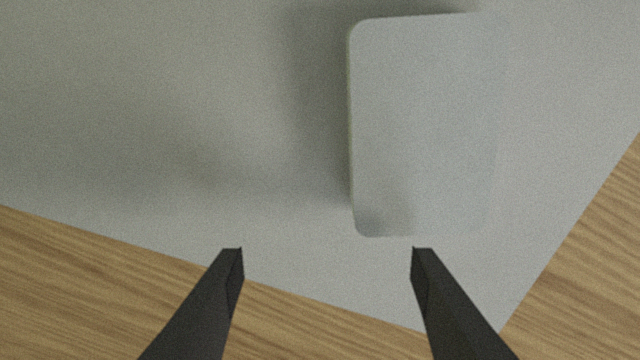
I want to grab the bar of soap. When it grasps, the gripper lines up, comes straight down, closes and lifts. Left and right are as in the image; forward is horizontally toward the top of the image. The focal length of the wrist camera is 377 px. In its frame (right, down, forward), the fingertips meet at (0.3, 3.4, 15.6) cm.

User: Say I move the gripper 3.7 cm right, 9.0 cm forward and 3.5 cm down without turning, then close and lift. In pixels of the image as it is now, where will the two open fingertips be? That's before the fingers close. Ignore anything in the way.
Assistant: (334, 27) and (503, 26)

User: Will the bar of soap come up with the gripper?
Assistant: Yes.

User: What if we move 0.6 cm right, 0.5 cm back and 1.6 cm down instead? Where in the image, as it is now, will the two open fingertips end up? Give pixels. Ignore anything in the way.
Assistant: (264, 251) and (415, 251)

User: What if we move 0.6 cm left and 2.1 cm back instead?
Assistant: (232, 303) and (391, 303)
